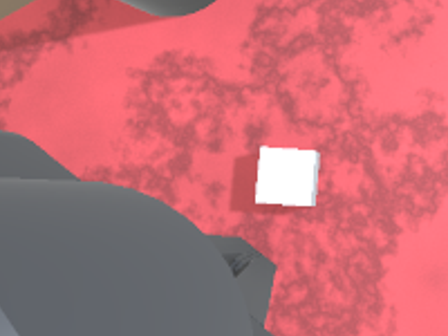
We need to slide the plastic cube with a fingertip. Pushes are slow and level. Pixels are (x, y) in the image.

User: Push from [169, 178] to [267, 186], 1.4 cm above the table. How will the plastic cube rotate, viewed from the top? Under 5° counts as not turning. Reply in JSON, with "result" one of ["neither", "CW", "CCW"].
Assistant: {"result": "CCW"}
